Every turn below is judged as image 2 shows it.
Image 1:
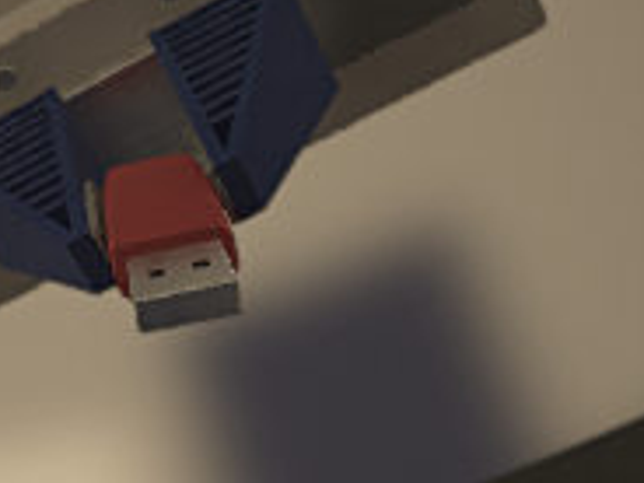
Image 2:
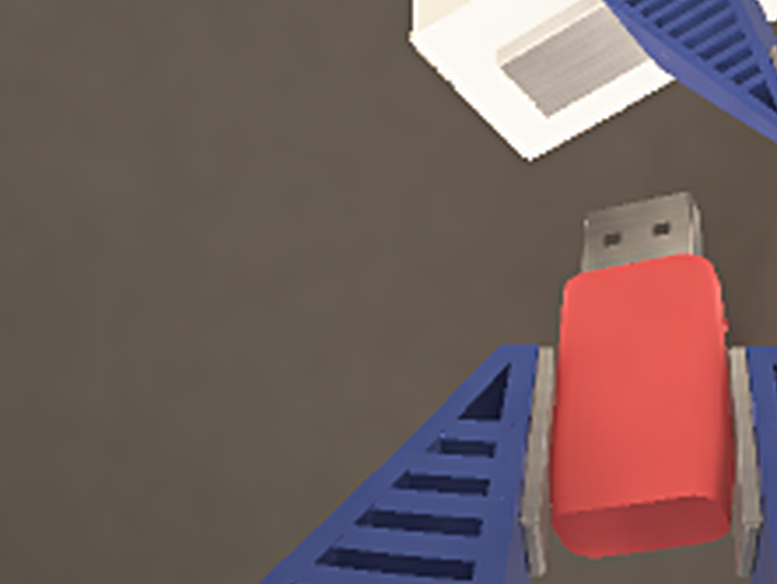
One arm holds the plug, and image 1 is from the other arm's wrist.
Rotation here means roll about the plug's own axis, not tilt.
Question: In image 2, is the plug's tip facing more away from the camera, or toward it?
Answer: Away
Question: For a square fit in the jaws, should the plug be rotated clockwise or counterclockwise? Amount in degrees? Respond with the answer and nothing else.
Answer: 16.2° clockwise
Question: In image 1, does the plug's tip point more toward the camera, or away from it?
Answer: Toward
